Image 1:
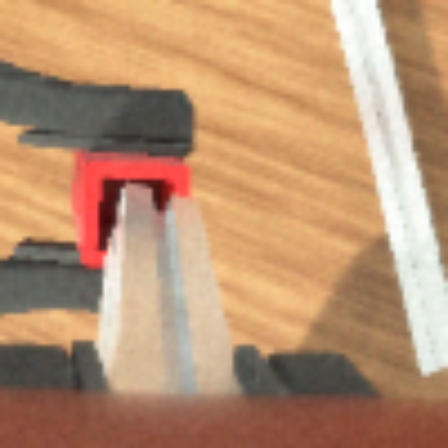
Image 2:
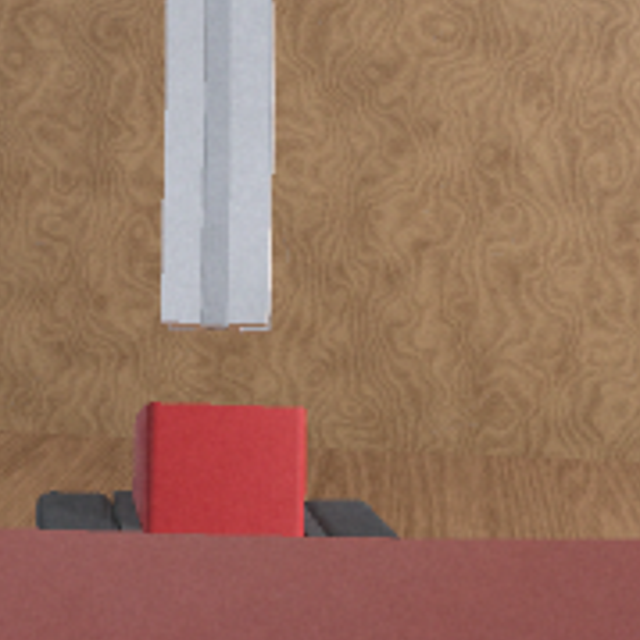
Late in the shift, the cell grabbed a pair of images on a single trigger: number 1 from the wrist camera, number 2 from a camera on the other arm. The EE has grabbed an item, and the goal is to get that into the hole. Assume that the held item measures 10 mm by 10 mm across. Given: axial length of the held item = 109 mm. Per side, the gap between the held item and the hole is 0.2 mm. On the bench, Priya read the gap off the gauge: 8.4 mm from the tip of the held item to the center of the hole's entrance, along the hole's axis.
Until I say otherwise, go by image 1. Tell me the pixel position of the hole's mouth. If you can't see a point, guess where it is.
[135, 215]

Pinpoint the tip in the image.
[152, 226]

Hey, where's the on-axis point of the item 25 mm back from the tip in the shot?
[153, 260]

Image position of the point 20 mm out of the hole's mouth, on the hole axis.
[146, 241]

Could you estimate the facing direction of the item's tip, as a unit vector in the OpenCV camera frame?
[0.11, -0.11, 0.99]

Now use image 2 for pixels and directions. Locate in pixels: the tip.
[217, 328]

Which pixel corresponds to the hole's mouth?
[217, 412]

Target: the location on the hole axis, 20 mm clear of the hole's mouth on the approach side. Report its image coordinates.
[220, 209]

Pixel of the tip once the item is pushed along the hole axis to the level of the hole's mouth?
[215, 414]

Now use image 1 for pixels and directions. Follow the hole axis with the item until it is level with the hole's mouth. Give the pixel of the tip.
[147, 216]

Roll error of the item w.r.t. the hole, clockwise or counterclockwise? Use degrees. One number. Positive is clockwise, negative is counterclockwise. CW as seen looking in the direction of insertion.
12

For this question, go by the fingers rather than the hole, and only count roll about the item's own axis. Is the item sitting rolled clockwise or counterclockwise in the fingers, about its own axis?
clockwise

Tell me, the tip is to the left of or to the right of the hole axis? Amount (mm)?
1.6 mm right

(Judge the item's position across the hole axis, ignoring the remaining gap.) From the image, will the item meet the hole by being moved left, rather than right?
Yes

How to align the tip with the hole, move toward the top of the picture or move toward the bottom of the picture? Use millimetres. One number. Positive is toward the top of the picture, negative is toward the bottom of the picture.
0.1

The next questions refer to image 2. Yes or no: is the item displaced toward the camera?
No
